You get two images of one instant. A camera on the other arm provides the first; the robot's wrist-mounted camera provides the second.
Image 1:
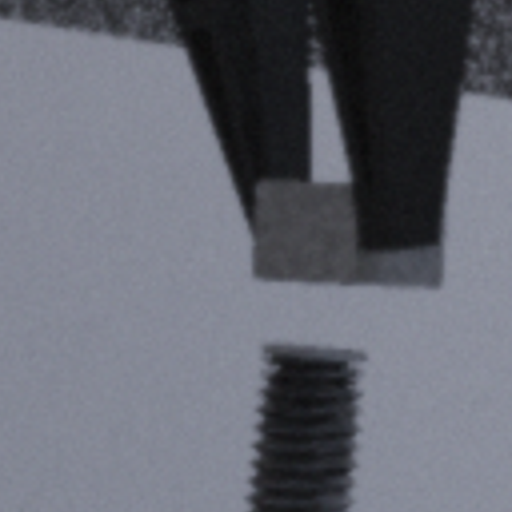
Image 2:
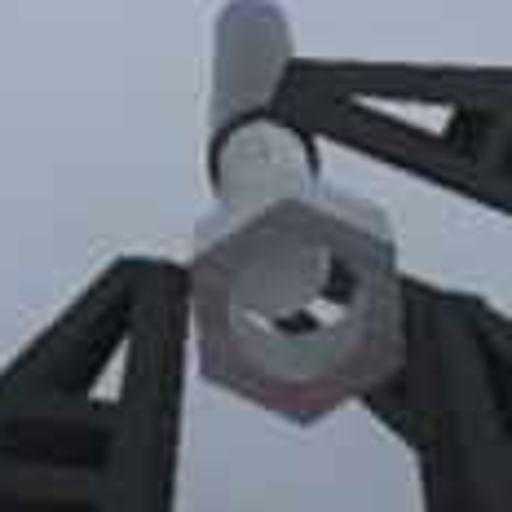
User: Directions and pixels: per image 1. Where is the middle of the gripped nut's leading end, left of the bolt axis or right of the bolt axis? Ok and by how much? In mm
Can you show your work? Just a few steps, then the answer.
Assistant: Leading end at (343, 284), bolt at (314, 348)
Gap along the axis ≈ 5.9 mm
Pushed straight on, it lands at (337, 350)
Its miss has a component of 22.3 px right
Scale that way ≈ 11.29 px/mm
Offset = 22.3 / 11.29 = 2.0 mm
Answer: 2.0 mm right
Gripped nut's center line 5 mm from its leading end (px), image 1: (346, 228)
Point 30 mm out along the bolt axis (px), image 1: (346, 15)
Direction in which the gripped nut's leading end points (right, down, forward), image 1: [-0.05, 1.00, 0.01]
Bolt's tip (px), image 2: (272, 265)
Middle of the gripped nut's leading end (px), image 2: (294, 271)
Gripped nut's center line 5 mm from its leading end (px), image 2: (296, 294)
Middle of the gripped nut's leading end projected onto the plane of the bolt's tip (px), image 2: (291, 249)
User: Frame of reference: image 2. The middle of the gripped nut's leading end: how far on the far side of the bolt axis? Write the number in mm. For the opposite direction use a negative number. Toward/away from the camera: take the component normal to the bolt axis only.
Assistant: -1.2
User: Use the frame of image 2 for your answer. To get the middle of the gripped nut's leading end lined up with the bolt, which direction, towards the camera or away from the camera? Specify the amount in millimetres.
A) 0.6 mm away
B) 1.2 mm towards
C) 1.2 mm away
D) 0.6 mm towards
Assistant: C
